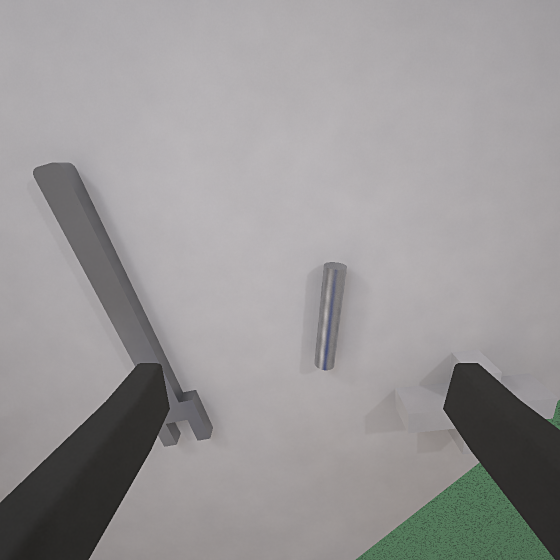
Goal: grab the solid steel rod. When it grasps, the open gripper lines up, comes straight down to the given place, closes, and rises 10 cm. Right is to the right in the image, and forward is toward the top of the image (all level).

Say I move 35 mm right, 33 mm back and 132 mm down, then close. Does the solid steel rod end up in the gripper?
No

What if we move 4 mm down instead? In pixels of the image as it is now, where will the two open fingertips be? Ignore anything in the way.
(169, 381) and (443, 381)

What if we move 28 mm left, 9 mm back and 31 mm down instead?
(134, 356) and (353, 356)

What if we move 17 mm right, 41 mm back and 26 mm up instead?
(205, 530) and (511, 530)

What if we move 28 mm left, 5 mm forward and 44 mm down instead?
(141, 318) and (351, 318)

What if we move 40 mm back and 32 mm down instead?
(198, 404) and (400, 403)

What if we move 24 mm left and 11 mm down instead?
(118, 368) and (376, 368)

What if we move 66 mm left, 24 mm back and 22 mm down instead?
(52, 394) and (275, 394)

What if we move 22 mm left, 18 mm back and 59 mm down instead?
(169, 340) and (351, 340)
